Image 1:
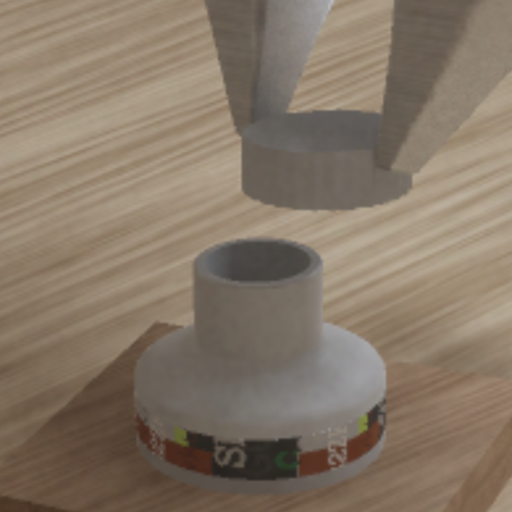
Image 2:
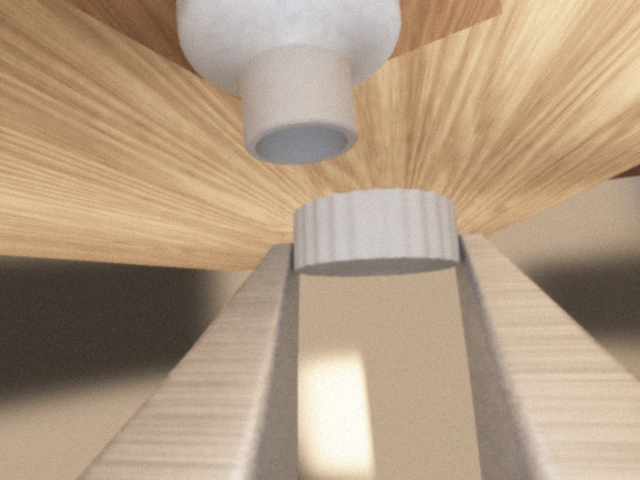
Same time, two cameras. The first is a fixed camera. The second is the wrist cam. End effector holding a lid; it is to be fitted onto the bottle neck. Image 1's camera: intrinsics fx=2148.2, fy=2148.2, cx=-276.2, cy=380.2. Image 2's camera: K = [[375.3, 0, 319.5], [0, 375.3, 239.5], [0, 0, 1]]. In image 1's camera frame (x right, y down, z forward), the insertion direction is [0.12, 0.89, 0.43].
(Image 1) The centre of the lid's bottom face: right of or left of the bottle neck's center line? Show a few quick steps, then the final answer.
Leading end at x=326, y=186, bottle neck at x=257, y=261
Gap along the axis ≈ 21.3 mm
Pushed straight on, it lands at x=325, y=272
Its miss has a component of 68.6 px right
Scale that way ≈ 4.43 px/mm
Offset = 68.6 / 4.43 = 15.5 mm
So: Right
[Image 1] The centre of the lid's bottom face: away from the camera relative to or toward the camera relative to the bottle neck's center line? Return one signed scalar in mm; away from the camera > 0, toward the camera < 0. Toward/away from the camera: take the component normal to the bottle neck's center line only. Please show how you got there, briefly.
Image 1: leading end at x=326, y=186, bottle neck at x=257, y=261
Image 2: leading end at x=371, y=213, bottle neck at x=301, y=146
Let g be the gap along the axis, d the offset away from image 1's camera, and s the offset to the right in image 1
s ≈ 15.5 mm
In image 1 it looks 16.5 mm out along the axis: 0.92 g + 0.4 d - 0.01 s = 16.5
In image 2 it looks 15.0 mm across the axis (right is positive): -0.8 d + 0.6 s = 15.0
Solving: g = 21.2 mm, d = -7.1 mm
So: -7.1
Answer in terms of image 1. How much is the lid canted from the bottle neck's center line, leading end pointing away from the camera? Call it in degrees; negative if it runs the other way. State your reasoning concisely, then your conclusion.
Leading end at x=326, y=186
10 mm back along its center line: x=326, y=144
If it were straight, that would be at x=326, y=145
The difference has a component of 1.4 px away from the camera
At about 1.57 px/mm, that's 1.4 / 1.57 = 0.9 mm
Its tail end leans asin(0.9 / 10) = 5° that way, so its leading end points toward the camera
So: -5
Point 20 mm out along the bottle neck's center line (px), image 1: x=256, y=182
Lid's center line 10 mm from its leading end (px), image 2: x=374, y=255
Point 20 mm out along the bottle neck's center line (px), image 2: x=308, y=220
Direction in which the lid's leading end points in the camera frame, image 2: [-0.03, -0.98, 0.19]
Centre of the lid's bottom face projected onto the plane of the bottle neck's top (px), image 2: x=361, y=128
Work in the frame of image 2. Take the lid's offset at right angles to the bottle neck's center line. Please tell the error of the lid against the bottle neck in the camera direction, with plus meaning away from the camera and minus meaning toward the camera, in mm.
-6.9 mm
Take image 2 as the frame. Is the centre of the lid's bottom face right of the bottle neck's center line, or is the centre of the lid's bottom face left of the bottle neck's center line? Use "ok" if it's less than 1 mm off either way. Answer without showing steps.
Right
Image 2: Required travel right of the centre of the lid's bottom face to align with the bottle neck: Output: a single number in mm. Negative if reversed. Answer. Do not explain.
-15.6
